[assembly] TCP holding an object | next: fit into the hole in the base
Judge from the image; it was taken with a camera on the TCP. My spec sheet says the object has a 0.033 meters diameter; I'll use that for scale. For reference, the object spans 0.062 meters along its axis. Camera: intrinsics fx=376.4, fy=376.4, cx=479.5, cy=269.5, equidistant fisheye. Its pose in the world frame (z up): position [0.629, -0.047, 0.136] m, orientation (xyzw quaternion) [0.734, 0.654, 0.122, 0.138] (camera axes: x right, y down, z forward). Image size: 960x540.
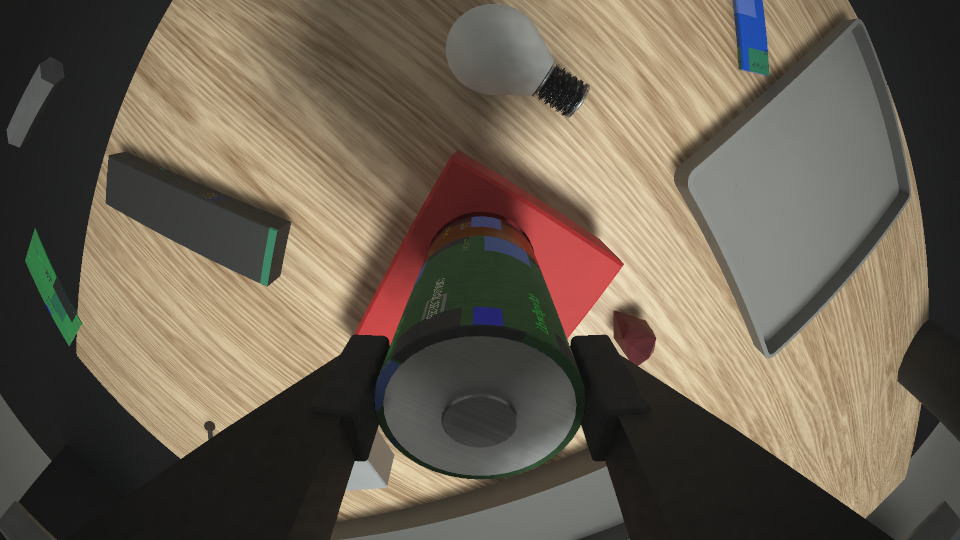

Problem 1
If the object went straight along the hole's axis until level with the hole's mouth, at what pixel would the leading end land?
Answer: (480, 265)

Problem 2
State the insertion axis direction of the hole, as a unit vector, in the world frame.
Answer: [0.00, 0.00, -1.00]

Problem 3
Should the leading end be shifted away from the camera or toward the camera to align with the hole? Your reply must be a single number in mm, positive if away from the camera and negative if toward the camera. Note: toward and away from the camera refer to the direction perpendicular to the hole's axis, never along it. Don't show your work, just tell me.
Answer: 0.0

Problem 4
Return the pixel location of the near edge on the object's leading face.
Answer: (480, 216)

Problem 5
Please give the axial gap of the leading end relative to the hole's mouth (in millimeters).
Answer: 4.1 mm

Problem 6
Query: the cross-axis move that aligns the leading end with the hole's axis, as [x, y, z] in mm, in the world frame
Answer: [0.0, 0.0, 0.0]

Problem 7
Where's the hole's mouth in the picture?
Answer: (480, 265)

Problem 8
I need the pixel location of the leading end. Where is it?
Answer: (480, 270)

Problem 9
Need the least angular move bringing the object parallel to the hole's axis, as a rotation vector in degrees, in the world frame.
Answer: [0, 0, 0]

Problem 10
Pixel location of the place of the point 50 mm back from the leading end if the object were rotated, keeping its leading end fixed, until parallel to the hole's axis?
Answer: (480, 374)

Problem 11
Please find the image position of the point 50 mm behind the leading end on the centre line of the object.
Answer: (480, 375)

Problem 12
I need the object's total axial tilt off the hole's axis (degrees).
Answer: 0.3°
